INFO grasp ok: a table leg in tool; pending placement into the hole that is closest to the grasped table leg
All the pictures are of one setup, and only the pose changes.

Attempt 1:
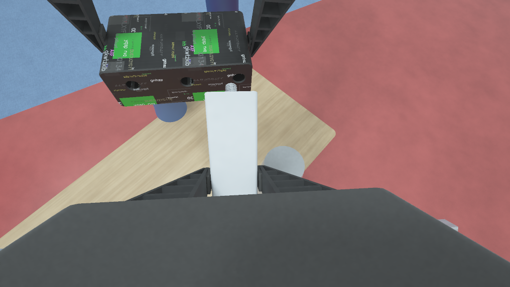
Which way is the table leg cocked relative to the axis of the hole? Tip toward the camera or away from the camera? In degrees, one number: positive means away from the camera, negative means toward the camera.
-2

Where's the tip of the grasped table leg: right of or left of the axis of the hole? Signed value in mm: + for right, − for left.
-6.4

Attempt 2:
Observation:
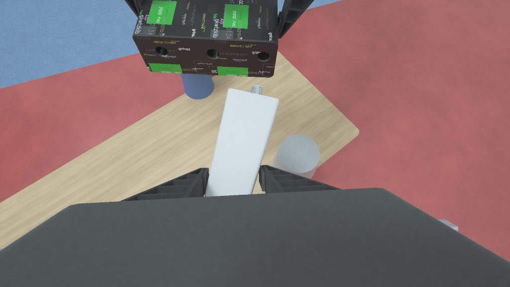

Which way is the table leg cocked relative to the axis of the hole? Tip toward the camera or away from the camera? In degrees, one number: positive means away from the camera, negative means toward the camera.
0

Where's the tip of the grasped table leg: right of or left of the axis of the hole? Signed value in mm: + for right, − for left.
-3.7

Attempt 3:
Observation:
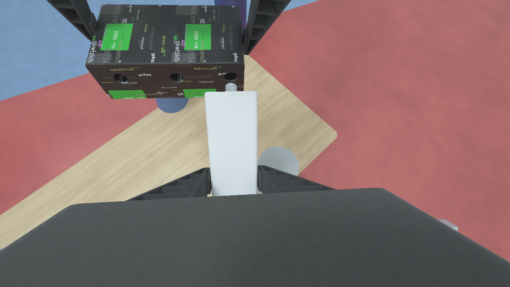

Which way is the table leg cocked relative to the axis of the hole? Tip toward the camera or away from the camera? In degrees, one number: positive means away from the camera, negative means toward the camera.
0

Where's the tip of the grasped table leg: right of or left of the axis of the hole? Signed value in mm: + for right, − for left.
0.0

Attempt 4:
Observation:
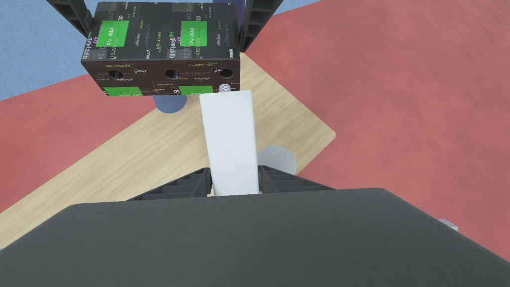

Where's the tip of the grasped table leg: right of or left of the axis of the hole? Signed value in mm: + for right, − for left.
-1.6

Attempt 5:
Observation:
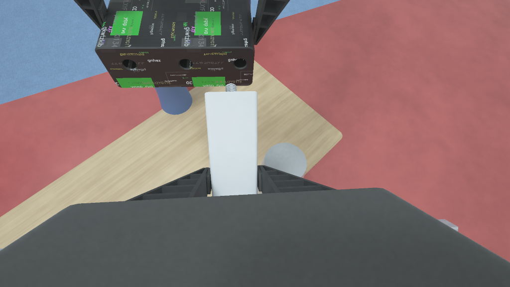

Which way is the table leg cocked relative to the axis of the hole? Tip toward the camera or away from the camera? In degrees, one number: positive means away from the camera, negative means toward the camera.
-2

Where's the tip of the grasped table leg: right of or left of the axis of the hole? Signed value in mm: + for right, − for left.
-7.3

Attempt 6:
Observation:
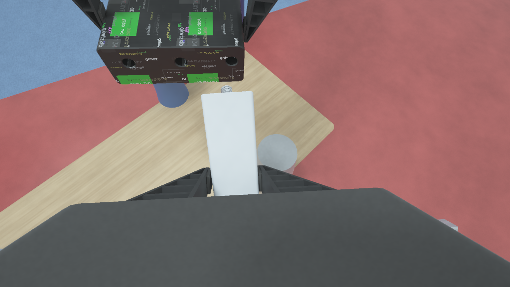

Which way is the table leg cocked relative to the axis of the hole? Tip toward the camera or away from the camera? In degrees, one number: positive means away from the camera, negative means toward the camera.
2

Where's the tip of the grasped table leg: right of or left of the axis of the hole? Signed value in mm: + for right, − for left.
-4.9

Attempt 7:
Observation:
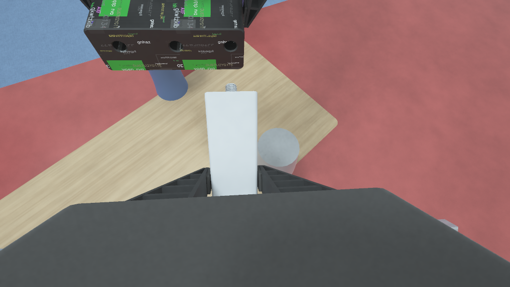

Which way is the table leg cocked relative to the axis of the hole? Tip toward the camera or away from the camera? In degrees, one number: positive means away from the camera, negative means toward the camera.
0

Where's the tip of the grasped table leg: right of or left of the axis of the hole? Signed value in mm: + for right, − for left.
-0.7

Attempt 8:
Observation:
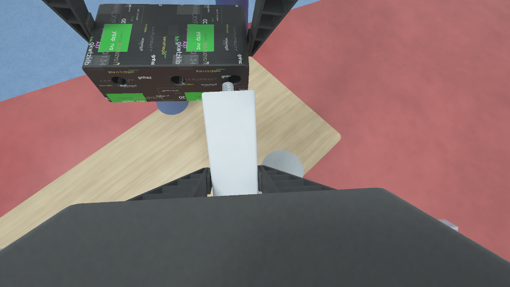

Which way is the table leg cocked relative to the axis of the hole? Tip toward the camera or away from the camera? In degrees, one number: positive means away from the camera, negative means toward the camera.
-1

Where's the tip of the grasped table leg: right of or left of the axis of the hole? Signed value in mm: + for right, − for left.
-4.8
